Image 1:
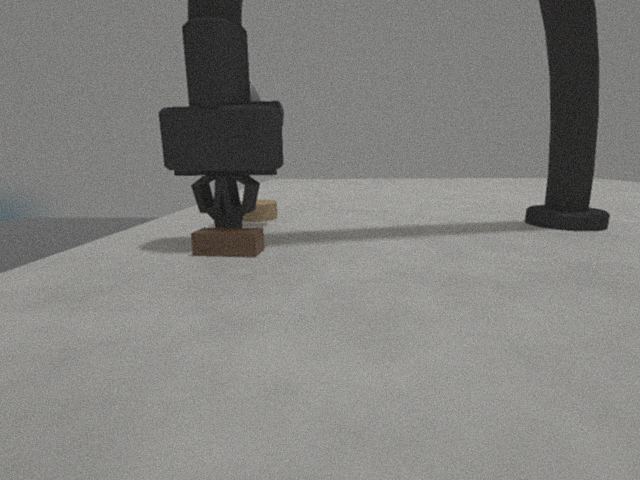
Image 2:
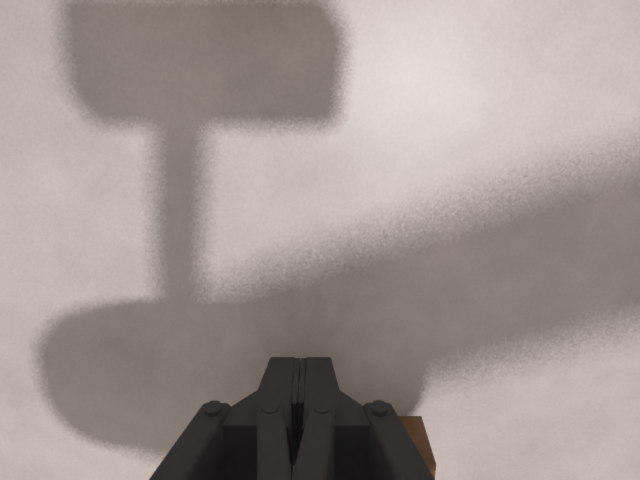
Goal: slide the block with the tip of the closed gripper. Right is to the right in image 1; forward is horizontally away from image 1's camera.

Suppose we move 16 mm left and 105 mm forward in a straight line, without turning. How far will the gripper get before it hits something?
All the way
